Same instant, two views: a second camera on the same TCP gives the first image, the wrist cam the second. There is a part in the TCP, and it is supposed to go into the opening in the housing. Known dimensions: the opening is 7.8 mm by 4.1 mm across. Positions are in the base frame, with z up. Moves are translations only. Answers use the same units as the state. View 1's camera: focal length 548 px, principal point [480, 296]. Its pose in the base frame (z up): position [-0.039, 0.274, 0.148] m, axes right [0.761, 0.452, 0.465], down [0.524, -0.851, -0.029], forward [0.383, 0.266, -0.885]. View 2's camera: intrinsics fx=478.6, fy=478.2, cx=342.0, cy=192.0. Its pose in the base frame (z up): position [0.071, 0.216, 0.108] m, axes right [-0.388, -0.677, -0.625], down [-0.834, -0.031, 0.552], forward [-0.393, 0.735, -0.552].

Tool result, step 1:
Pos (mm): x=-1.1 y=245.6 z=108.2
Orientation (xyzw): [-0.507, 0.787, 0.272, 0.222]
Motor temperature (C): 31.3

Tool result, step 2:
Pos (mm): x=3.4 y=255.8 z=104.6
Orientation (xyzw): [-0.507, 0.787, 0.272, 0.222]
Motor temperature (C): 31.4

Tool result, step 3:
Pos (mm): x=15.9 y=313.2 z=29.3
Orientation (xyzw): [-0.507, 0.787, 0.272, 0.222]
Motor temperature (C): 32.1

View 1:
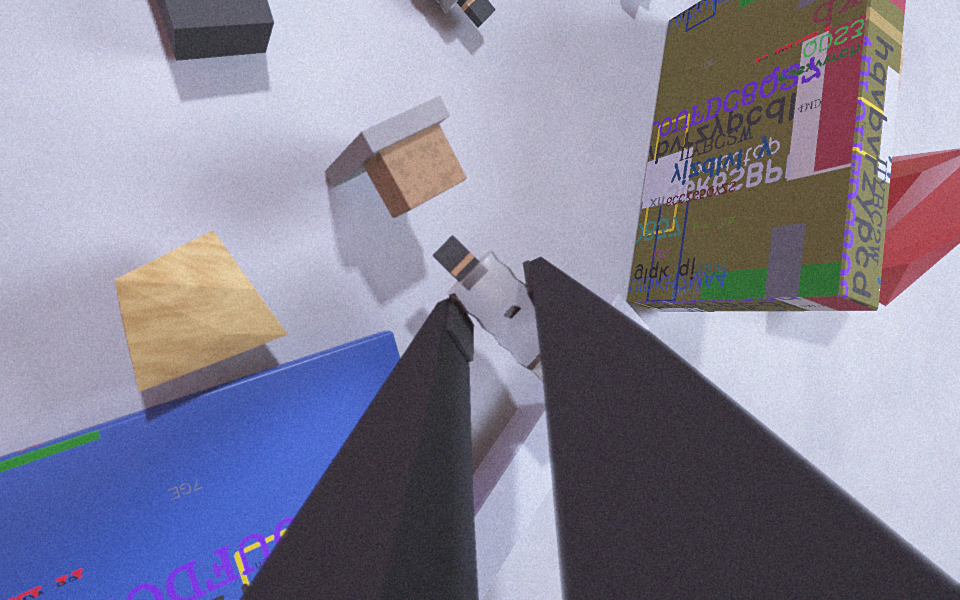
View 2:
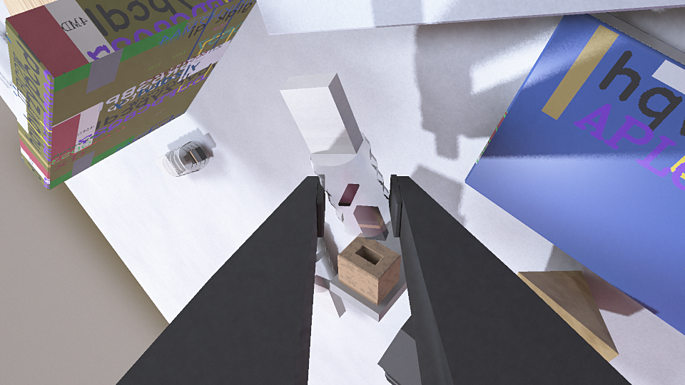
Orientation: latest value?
[-0.507, 0.787, 0.272, 0.222]
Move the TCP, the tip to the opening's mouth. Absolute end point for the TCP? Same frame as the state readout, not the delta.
x=7.5 y=320.7 z=29.5
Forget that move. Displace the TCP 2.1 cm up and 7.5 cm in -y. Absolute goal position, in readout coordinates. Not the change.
x=15.9 y=238.2 z=50.3
